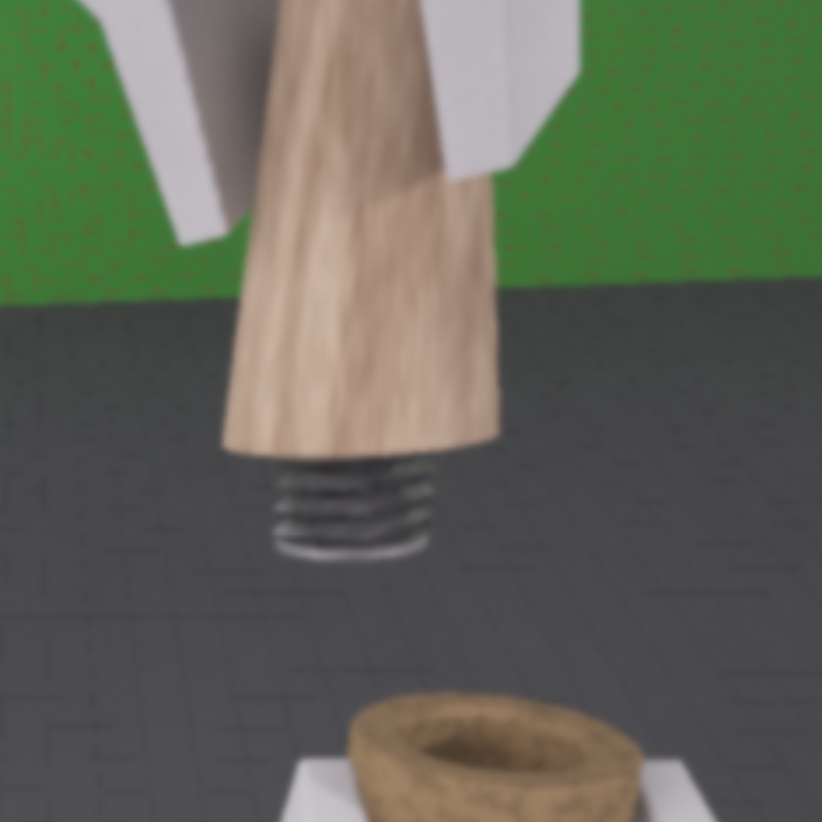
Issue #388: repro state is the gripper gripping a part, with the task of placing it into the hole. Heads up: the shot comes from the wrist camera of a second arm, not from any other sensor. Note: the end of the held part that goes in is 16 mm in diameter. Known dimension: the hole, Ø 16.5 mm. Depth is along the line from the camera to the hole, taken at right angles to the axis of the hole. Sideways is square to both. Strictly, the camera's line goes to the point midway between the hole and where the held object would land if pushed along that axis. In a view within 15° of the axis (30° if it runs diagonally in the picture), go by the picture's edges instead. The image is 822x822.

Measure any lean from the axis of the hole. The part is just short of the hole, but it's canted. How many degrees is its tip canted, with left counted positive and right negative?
-3°

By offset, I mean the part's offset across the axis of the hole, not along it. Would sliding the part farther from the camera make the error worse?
Yes

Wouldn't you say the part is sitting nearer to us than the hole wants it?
No

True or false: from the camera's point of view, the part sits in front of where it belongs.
False

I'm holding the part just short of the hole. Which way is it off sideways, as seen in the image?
Left.

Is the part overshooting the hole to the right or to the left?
left
